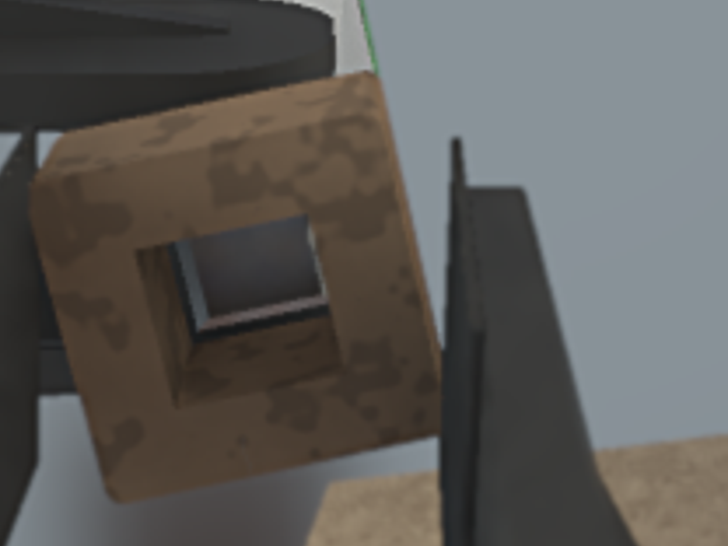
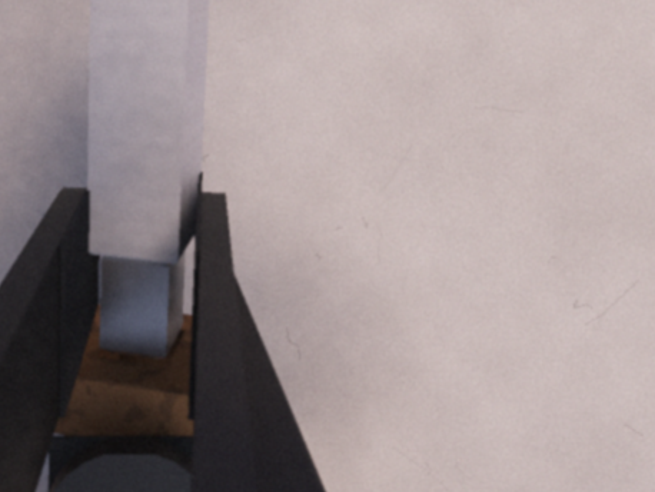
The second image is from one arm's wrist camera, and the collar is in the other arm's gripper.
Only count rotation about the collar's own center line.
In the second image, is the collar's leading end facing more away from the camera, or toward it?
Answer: toward
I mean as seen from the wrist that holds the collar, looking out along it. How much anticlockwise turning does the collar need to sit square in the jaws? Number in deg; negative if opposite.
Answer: -14
